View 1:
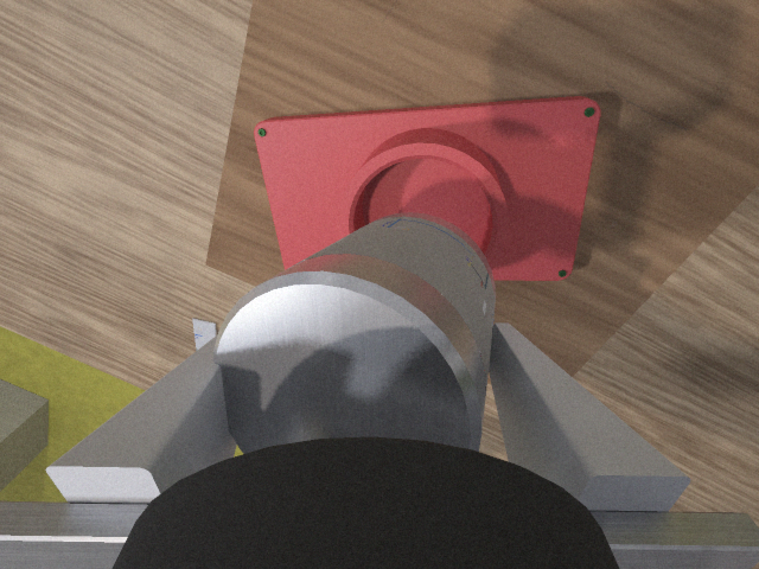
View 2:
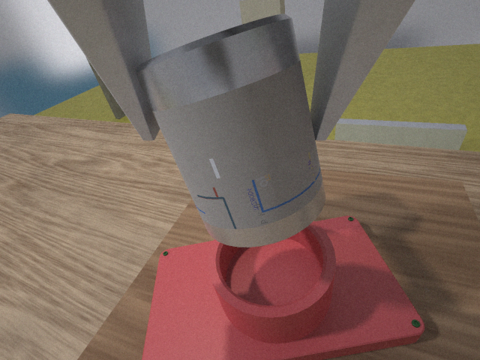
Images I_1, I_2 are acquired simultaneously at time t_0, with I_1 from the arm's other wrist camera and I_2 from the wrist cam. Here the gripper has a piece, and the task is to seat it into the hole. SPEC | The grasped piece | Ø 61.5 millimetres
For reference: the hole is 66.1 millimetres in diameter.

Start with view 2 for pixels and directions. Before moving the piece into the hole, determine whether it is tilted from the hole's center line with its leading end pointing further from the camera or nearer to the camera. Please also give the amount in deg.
11° nearer
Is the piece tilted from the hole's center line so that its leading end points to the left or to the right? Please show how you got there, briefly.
Leading end at (263, 206)
50 mm back along its center line: (233, 112)
If it were straight, that would be at (251, 115)
The difference has a component of 18.2 px to the left
At about 2.44 px/mm, that's 18.2 / 2.44 = 7.5 mm
Its tail end leans asin(7.5 / 50) = 9° that way, so its leading end points to the right
Answer: Right
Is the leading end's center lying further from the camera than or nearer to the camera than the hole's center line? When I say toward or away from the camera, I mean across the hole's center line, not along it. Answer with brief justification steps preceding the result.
View 2: leading end at (263, 206), hole at (269, 252)
View 1: leading end at (412, 291), hole at (420, 230)
Let g be the gap along the axis, d the offset away from view 2's camera, and s the offset to the right in view 2
s ≈ 0.3 mm
In view 2 it looks 22.4 mm out along the axis: 0.58 g + 0.81 d = 22.4
In view 1 it looks 23.5 mm out along the axis: 0.4 g - 0.91 d - 0.09 s = 23.5
Solving: g = 46.3 mm, d = -5.5 mm
Answer: Nearer
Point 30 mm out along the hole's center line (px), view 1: (416, 259)
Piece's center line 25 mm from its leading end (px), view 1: (395, 317)
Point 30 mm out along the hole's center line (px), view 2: (265, 220)
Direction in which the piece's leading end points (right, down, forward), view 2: [0.30, 0.85, 0.43]
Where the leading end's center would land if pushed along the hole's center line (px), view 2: (270, 259)
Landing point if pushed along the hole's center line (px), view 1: (420, 241)
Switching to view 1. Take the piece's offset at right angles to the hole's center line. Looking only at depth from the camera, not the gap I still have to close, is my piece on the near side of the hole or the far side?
It's on the far side.
